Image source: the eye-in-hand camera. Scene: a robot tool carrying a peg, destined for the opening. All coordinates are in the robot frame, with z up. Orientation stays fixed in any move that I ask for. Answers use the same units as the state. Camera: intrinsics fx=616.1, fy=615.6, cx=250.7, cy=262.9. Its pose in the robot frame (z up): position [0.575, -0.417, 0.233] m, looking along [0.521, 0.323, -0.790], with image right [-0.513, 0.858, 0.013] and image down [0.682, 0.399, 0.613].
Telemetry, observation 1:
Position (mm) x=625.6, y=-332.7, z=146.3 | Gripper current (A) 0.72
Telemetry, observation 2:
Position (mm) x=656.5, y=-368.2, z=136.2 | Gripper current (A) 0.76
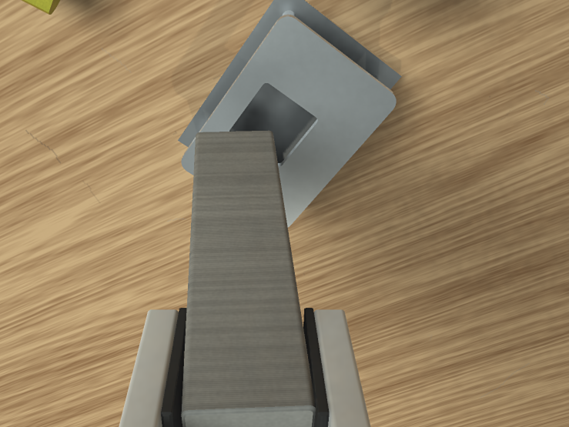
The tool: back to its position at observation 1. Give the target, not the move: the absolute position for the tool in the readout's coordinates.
x=625.6, y=-332.7, z=146.3
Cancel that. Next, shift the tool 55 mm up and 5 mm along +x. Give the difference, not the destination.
x=5.0, y=0.0, z=55.0
